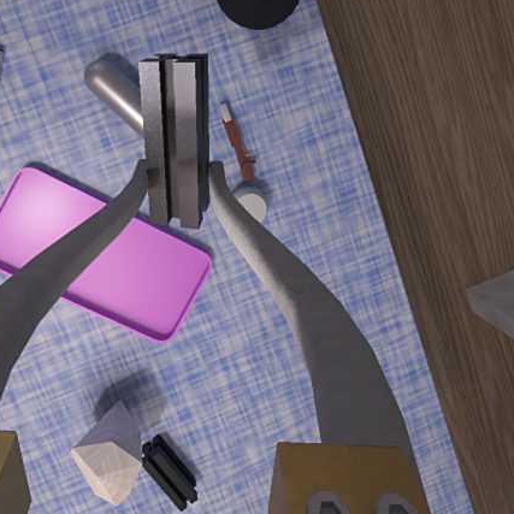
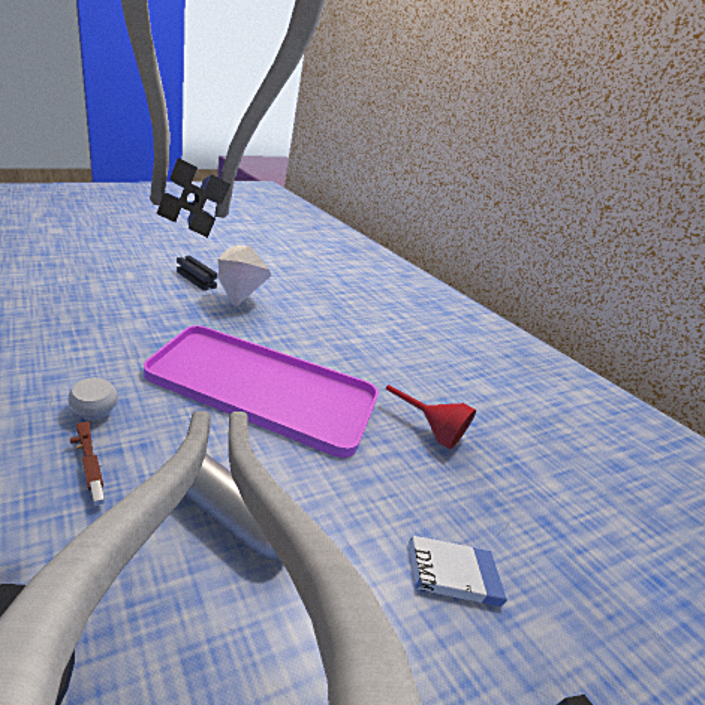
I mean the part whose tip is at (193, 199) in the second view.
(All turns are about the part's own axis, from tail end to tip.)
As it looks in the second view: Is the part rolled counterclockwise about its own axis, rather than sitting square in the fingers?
No
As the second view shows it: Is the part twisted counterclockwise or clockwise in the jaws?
Clockwise
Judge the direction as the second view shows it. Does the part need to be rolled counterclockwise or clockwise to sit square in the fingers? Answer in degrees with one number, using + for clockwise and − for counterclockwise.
-14
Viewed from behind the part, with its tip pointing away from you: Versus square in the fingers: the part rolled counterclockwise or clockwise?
Counterclockwise
